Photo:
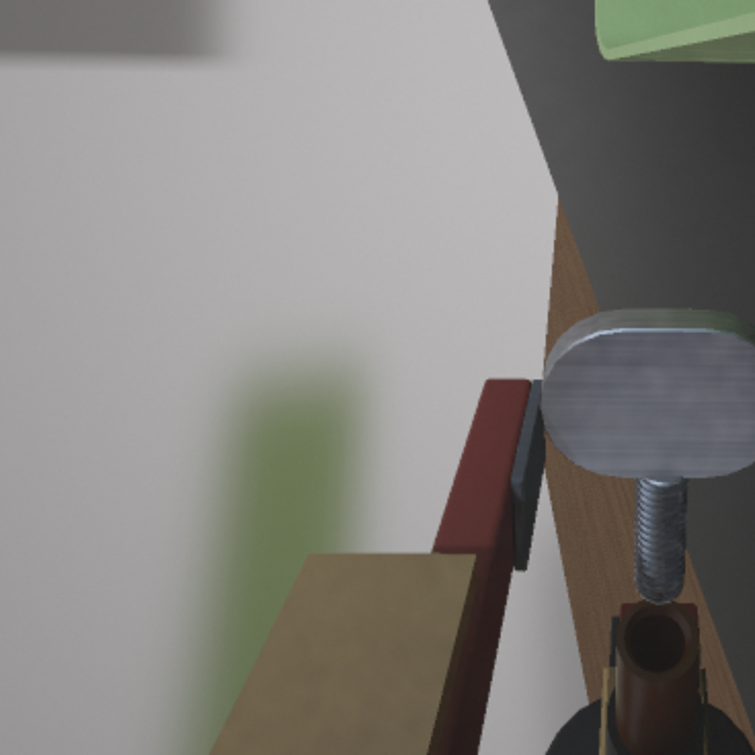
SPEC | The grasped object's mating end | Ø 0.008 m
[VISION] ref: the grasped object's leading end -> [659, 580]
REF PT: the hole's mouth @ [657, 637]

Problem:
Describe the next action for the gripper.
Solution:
It's lined up and straight, so guide it straight in.

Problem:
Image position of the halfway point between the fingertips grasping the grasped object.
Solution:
[662, 420]

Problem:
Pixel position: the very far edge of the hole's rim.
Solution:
[658, 609]

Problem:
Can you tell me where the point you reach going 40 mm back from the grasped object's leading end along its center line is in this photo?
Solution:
[665, 355]

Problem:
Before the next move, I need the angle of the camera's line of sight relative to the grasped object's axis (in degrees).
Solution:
40°

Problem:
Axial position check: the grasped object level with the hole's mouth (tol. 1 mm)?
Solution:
No

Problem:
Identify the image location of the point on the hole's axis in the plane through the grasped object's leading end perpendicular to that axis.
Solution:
[659, 580]

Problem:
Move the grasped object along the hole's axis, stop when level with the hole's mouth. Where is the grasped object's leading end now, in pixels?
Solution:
[657, 637]

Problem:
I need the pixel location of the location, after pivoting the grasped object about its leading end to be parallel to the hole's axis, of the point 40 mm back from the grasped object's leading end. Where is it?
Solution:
[665, 355]
